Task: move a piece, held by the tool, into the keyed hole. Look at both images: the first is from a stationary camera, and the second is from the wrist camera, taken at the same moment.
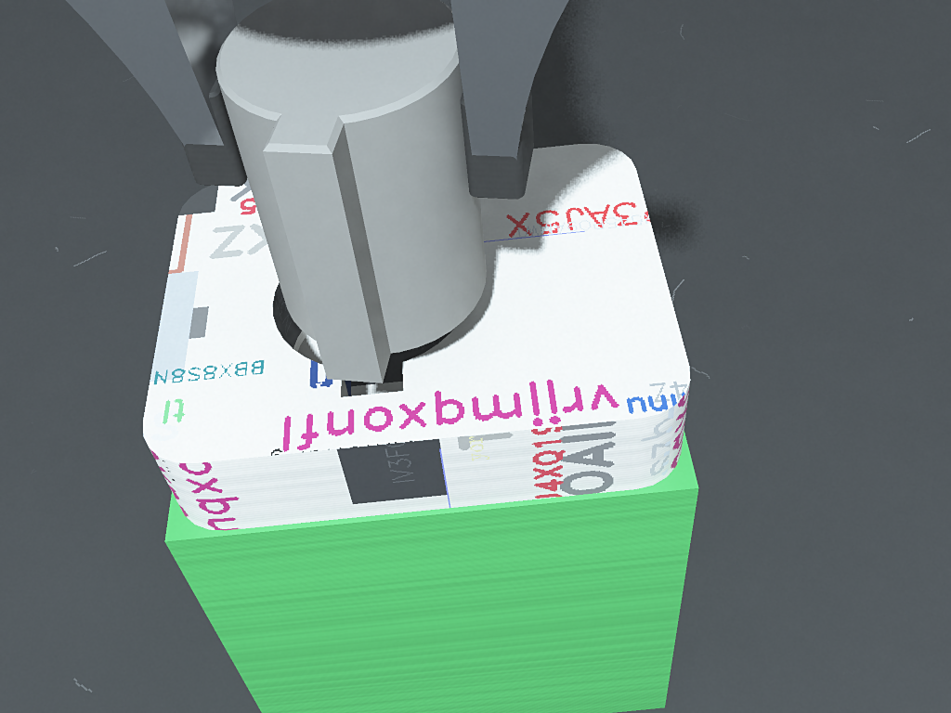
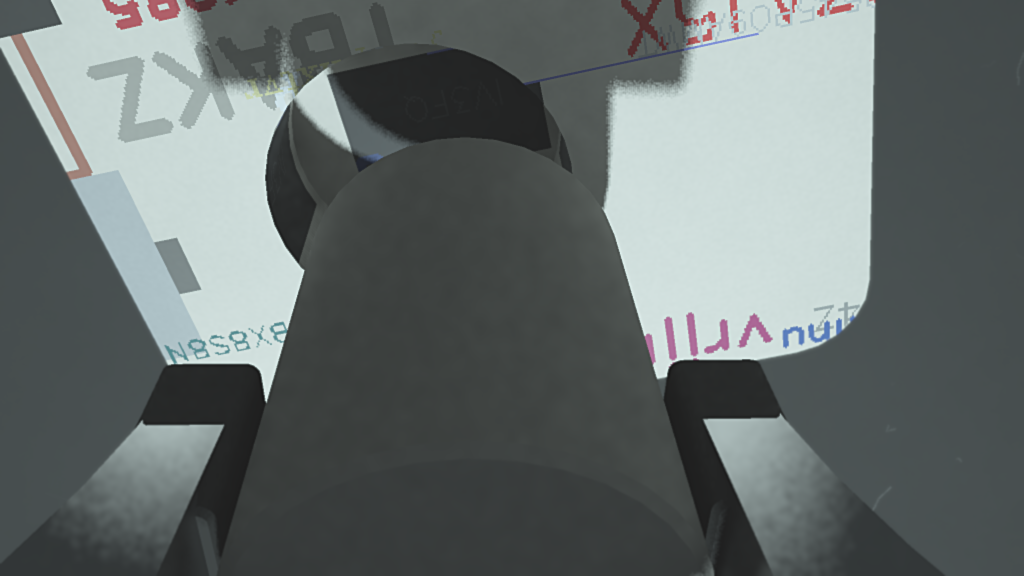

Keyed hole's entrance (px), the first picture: (371, 293)
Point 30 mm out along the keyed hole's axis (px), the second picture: (408, 334)
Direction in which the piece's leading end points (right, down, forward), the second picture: [-0.05, -0.54, 0.84]
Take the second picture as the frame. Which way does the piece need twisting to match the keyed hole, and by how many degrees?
Counterclockwise, 13°
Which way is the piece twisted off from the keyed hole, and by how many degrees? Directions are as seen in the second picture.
Clockwise, 13°
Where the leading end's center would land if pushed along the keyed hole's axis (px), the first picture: (393, 318)
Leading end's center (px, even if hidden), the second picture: (466, 278)
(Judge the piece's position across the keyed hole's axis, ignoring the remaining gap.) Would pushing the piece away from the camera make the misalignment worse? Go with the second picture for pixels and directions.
Yes
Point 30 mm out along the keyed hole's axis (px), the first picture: (345, 171)
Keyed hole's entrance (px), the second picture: (421, 194)
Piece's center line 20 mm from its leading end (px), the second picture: (466, 383)
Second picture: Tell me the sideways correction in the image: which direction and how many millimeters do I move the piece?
Left, 6 mm
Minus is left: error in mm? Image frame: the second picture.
6 mm
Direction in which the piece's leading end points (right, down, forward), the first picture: [0.08, 0.65, 0.75]
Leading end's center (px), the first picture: (385, 280)
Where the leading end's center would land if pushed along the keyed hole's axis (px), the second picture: (465, 237)
